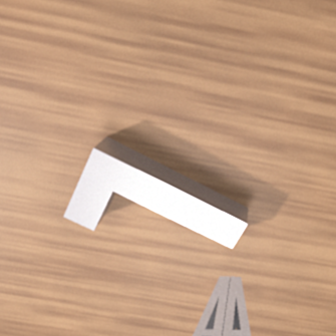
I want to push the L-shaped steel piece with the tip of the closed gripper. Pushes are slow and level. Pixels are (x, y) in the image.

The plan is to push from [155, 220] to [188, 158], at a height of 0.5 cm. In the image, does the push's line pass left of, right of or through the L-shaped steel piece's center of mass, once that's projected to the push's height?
Right of it

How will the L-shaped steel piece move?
It slides, and turns counterclockwise by about 35° (seen from above).
